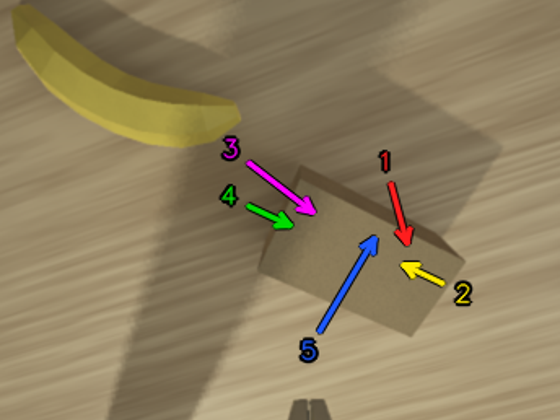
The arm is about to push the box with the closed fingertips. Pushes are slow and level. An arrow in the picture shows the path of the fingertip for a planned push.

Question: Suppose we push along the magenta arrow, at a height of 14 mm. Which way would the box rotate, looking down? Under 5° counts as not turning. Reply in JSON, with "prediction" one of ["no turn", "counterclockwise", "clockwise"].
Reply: {"prediction": "no turn"}
